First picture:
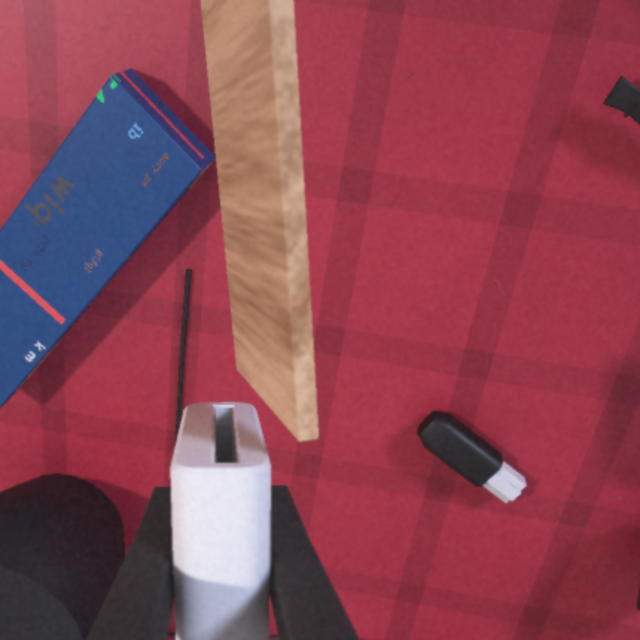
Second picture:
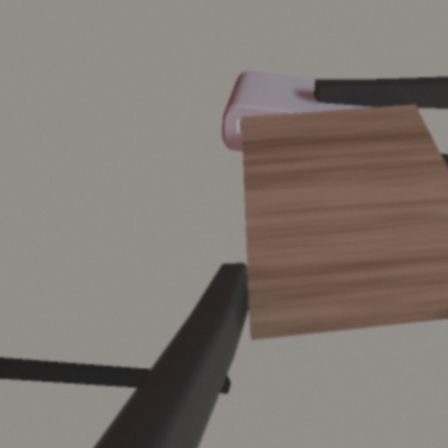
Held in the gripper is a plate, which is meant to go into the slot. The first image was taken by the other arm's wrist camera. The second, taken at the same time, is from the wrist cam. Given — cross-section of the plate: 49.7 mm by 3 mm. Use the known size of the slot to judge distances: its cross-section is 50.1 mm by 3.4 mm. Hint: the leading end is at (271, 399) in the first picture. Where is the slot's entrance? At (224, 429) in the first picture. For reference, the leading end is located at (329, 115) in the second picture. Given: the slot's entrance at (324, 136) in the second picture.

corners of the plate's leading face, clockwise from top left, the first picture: (236, 369), (251, 367), (318, 439), (298, 442)
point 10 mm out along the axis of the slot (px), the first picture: (224, 371)
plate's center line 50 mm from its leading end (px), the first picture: (244, 70)
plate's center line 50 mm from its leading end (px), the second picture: (352, 198)
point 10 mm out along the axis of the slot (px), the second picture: (325, 147)
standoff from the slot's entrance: 5.2 mm
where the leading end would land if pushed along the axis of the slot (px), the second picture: (329, 110)
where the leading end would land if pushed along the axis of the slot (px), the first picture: (271, 429)
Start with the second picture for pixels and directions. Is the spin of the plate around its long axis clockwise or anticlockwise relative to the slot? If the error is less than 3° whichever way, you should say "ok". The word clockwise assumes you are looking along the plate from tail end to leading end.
anticlockwise
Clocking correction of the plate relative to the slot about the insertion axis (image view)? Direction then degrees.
CW 9 deg
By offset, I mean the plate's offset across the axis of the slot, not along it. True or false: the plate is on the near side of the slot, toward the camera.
True
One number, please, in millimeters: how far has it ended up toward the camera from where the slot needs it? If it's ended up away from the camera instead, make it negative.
+8.0 mm
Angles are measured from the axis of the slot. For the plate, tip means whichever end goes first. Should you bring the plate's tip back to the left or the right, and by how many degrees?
The right, 5°
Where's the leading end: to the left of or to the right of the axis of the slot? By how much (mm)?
right, 1.5 mm
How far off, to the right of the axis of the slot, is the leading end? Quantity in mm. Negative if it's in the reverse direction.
+1.5
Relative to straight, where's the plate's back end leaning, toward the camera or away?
It's leaning away from the camera.
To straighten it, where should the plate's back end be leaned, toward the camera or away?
It should be leaned toward the camera.
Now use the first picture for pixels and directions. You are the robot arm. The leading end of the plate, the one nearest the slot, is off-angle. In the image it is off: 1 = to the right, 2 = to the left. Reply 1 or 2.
1
